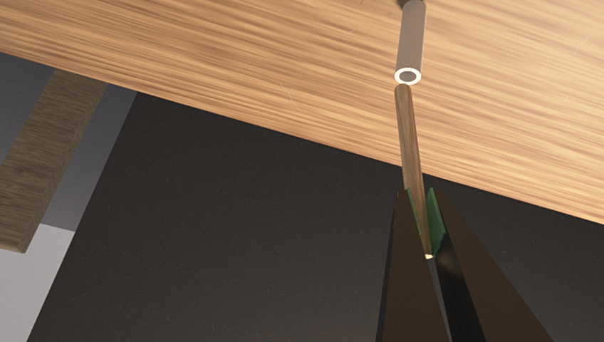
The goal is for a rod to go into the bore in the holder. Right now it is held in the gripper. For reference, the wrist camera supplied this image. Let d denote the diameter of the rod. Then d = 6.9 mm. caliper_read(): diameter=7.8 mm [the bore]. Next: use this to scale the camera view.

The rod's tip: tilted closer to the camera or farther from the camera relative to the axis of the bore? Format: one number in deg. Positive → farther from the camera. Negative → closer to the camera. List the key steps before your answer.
If it were straight, the rod would be seen about 51° from end-on
It's seen about 55° from end-on
Its back end leans 55 - 51 = 4° farther from the camera, so its tip points closer to the camera
=> -4

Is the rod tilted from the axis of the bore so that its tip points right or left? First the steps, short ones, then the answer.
Tip at (401, 84)
50 mm back along its center line: (415, 198)
If it were straight, that would be at (389, 194)
The difference has a component of 26.0 px right
At about 2.83 px/mm, that's 26.0 / 2.83 = 9.2 mm
Its back end leans asin(9.2 / 50) = 11° that way, so its tip points left
=> Left

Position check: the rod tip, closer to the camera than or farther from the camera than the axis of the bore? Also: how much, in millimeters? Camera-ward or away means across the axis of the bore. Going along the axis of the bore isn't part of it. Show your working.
Tip at (401, 84), bore at (407, 76)
Gap along the axis ≈ 13.5 mm
Pushed straight in, it lands at (404, 59)
Its miss has a component of 16.6 px closer to the camera
Scale that way ≈ 1.54 px/mm
Offset = 16.6 / 1.54 = 10.8 mm
=> 10.8 mm closer

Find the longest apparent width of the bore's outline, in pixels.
18

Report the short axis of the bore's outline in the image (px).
11

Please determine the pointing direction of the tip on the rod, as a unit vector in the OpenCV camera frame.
[0.00, -0.91, 0.41]

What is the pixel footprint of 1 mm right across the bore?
2.3

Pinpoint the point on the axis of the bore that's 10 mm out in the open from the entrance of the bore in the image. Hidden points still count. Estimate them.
(405, 94)
